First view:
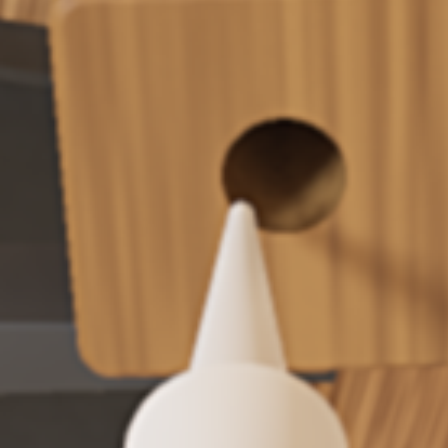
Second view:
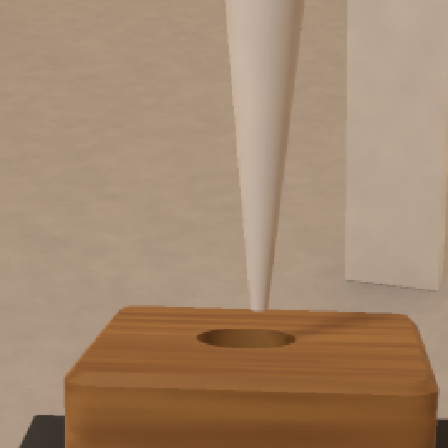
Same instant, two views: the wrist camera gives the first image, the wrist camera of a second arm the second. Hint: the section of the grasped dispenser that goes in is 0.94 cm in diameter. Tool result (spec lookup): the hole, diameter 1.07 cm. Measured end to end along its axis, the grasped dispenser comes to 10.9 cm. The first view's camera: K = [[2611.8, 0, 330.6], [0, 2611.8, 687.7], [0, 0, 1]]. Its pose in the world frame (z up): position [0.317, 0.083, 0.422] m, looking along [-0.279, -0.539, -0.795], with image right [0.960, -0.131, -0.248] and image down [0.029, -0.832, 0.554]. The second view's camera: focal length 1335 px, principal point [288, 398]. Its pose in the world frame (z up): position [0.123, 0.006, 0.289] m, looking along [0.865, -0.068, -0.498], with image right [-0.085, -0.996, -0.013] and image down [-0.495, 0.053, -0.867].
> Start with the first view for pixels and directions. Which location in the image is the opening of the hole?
[284, 176]
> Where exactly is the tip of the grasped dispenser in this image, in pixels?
[241, 213]
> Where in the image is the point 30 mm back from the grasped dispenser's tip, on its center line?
[238, 393]
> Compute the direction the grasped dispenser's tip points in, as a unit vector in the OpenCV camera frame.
[-0.02, -0.59, 0.81]
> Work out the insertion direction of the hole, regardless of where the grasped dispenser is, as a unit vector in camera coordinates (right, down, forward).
[-0.02, -0.59, 0.81]
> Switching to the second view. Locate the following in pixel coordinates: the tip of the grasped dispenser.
[259, 309]
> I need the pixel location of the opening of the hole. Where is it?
[246, 338]
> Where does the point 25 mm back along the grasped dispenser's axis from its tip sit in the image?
[263, 61]
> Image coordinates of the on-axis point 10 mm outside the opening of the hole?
[248, 245]
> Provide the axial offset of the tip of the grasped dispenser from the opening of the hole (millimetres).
3.8 mm
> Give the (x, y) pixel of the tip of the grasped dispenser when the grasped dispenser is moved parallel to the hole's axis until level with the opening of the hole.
[258, 345]
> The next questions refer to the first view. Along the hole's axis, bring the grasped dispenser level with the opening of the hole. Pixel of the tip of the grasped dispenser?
[241, 193]
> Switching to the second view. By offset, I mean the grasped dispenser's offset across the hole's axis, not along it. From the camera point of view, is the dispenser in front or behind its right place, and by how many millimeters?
In front, 3.7 mm
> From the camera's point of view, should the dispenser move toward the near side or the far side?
Toward the far side.
